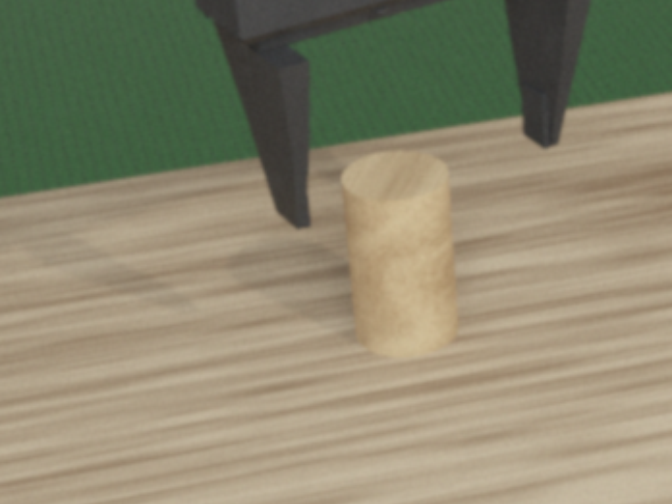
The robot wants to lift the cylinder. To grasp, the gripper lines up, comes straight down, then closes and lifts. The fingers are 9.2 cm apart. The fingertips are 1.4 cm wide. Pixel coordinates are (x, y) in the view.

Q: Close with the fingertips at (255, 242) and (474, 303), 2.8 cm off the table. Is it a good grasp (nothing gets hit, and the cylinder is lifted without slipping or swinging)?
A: Yes
